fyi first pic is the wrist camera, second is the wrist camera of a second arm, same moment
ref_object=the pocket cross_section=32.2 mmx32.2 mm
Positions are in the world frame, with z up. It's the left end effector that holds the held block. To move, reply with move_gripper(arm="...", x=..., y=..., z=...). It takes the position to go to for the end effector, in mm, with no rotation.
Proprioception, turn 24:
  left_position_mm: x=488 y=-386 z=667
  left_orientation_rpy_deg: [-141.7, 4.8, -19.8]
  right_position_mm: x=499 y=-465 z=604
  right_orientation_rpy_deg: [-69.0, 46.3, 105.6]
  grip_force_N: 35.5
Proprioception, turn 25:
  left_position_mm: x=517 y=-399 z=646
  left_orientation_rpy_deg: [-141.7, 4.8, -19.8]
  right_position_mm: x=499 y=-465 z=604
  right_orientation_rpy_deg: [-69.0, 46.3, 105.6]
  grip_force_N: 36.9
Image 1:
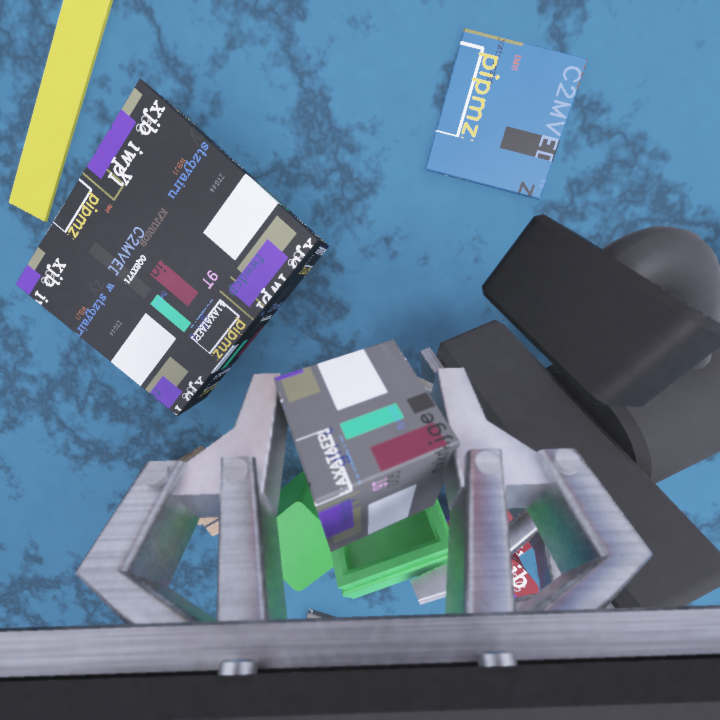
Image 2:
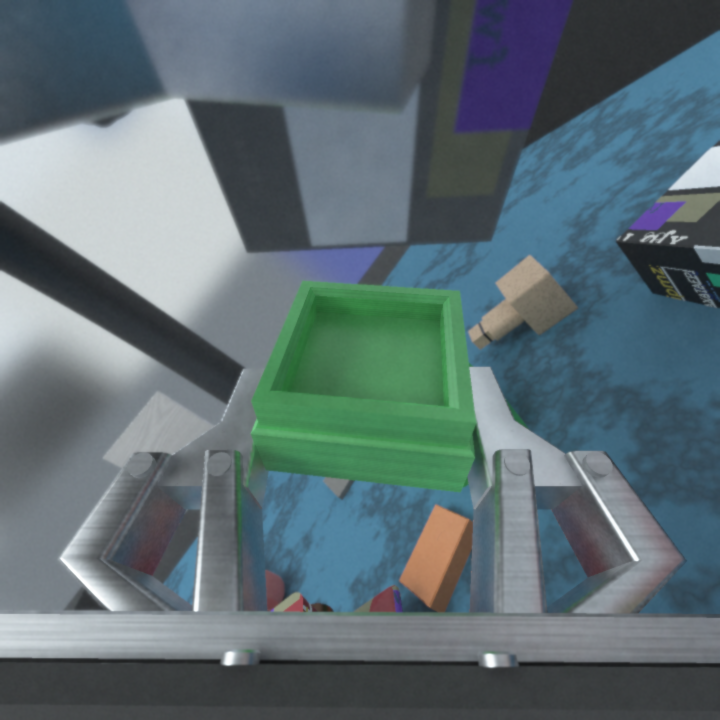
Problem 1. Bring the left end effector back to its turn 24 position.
move_gripper(arm="left", x=488, y=-386, z=667)
